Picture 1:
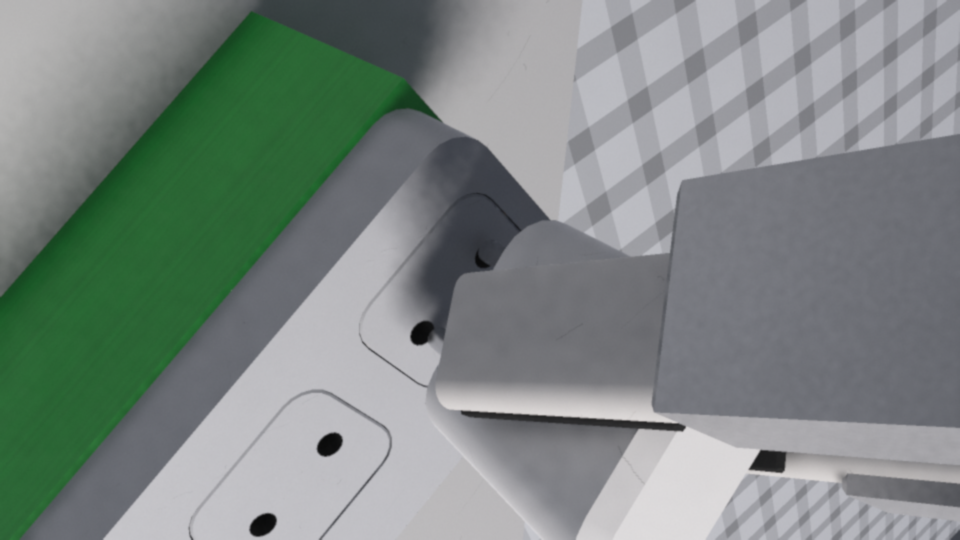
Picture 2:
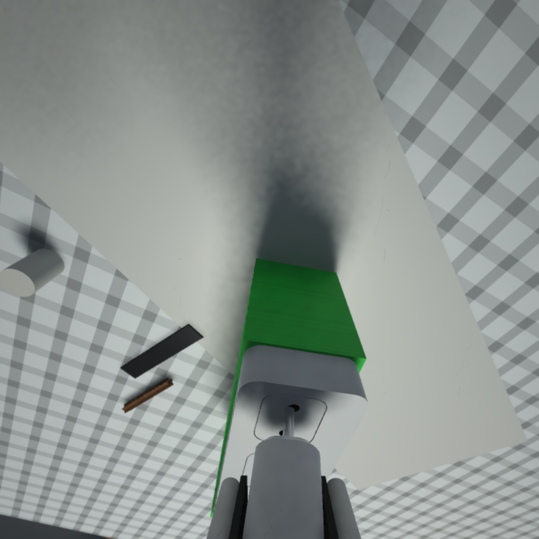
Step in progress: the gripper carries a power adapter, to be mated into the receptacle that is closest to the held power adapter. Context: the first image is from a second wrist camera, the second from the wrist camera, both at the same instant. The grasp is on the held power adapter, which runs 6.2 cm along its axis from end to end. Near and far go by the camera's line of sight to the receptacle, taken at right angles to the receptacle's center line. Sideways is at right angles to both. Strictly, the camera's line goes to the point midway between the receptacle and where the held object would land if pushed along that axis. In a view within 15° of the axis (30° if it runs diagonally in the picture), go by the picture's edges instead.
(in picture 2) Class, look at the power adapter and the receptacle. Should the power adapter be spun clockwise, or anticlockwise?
clockwise

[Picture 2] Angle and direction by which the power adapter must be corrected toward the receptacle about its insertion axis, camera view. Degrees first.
12° clockwise

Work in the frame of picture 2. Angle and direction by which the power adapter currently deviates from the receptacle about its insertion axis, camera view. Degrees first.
12° counterclockwise

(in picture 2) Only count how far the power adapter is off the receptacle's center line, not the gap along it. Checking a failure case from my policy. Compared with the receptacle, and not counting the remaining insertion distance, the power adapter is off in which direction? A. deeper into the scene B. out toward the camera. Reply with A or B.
B

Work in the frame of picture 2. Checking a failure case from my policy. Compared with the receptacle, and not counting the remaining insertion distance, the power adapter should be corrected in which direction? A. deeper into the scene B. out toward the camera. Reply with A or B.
A

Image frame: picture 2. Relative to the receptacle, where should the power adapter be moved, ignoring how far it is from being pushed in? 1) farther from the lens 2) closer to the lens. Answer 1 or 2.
1

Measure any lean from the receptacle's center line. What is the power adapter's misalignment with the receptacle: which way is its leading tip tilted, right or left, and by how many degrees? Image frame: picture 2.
Right, 4 degrees

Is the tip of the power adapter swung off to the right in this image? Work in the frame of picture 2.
Yes.

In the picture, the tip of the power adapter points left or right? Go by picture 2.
right
